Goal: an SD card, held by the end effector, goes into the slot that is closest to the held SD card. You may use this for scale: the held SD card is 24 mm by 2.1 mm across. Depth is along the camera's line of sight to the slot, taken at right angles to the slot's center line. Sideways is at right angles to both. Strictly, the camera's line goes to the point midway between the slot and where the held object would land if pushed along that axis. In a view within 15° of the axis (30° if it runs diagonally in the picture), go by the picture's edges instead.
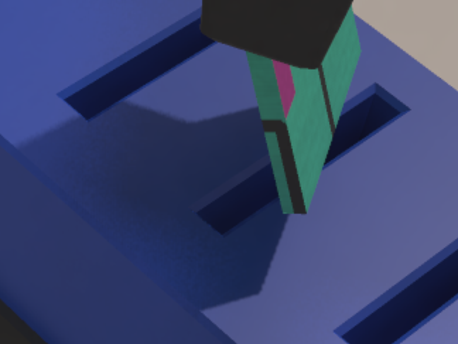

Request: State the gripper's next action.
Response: Tilt the SD card's back end 23.4 degrees right and 4.9 degrees toward the camera, pivoting on its leading end. Twist it 28.7 degrees clockwise, as seen from its back end. Shift the SD card 1.1 mm left and 0.7 mm away from the camera. Then guide it straight in.
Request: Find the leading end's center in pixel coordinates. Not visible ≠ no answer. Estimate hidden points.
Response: (324, 130)
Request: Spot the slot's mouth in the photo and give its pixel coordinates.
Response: (302, 157)
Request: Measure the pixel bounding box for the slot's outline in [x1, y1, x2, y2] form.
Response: [196, 88, 402, 230]
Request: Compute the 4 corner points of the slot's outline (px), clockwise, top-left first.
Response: (196, 208), (376, 88), (402, 108), (223, 230)
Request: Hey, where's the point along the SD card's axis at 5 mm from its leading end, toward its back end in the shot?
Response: (314, 85)
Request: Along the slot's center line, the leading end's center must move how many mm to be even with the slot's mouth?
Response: 4.8 mm
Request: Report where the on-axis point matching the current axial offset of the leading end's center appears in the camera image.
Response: (313, 121)
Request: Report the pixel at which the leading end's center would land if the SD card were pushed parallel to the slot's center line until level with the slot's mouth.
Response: (312, 165)
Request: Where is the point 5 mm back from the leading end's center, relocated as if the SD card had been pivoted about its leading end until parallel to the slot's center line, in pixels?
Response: (336, 92)
